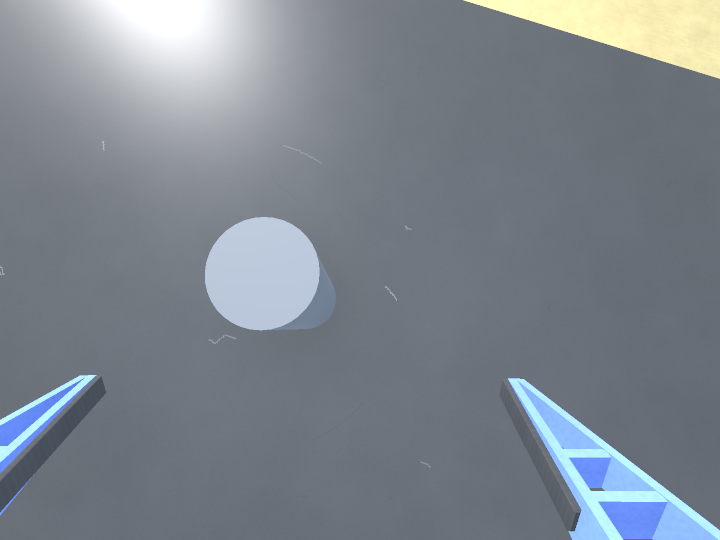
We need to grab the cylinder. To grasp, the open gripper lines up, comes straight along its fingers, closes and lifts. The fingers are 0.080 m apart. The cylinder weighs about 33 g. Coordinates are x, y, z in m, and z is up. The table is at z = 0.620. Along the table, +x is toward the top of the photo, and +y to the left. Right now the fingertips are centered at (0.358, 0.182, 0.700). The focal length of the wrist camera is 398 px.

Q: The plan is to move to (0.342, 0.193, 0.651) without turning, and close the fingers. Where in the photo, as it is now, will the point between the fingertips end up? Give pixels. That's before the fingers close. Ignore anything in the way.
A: (286, 414)

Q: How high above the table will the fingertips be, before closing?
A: 0.031 m

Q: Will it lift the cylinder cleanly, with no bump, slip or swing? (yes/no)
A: no
